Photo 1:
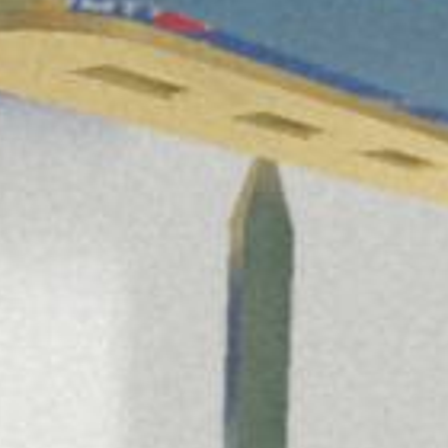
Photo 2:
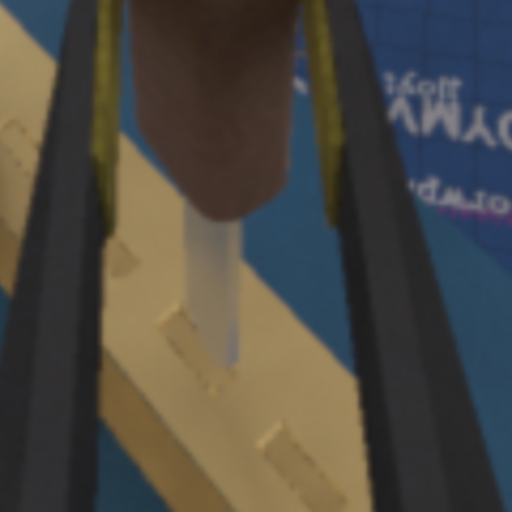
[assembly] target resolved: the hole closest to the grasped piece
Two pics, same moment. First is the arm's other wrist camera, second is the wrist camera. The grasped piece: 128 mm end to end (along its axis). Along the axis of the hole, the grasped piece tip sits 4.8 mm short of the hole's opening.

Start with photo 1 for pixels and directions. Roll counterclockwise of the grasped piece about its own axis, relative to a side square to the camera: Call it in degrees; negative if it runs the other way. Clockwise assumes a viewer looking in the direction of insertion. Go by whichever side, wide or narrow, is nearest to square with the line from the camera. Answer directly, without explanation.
31
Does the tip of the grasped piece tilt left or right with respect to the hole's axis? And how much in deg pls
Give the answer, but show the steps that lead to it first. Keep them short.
Tip at (265, 159)
30 mm back along its center line: (256, 407)
If it were straight, that would be at (256, 407)
The difference has a component of 0.0 px right
At about 8.15 px/mm, that's 0.0 / 8.15 = 0.0 mm
Its tail end leans asin(0.0 / 30) = 0° that way
Final answer: 0 degrees
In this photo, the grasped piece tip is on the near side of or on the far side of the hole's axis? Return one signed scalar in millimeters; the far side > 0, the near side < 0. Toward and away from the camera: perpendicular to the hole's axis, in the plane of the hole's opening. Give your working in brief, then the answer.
Photo 1: tip at (265, 159), hole at (287, 126)
Photo 2: tip at (212, 356), hole at (196, 347)
Let g be the gap along the axis, d the offset away from photo 1's camera, and s the offset to the right in photo 1
s ≈ -2.6 mm
In photo 1 it looks 3.9 mm out along the axis: 0.98 g + 0.2 d = 3.9
In photo 2 it looks -1.4 mm out along the axis: 0.42 g + 0.91 d - 0.01 s = -1.4
Solving: g = 4.7 mm, d = -3.8 mm
Final answer: -3.8
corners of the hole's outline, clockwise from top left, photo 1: (234, 117), (265, 113), (338, 135), (308, 138)
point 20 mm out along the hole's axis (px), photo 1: (281, 289)
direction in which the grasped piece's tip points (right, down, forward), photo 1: [0.03, -1.00, -0.07]
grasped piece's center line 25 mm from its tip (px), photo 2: (211, 279)
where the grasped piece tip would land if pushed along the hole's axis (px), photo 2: (212, 369)
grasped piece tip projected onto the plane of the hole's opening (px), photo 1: (266, 119)
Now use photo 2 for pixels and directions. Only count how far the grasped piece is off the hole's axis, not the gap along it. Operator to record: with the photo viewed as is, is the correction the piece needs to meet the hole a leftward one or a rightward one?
Leftward
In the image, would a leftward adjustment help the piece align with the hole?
Yes
